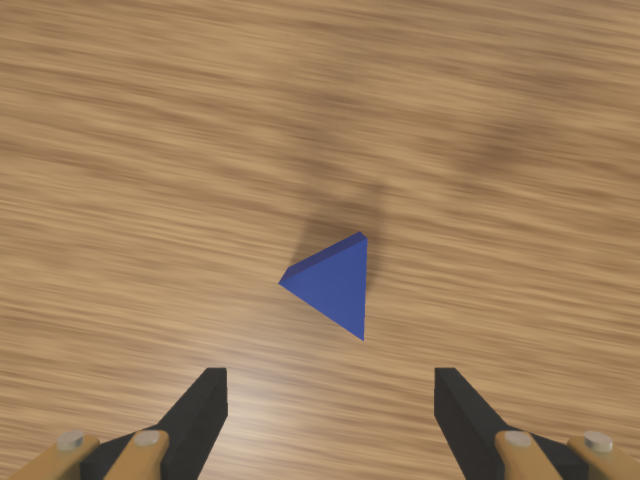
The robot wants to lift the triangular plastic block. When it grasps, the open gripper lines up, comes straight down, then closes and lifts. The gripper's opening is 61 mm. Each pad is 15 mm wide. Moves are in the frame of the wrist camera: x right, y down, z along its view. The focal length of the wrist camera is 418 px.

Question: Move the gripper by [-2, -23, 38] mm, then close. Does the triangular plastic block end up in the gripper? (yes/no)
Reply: no
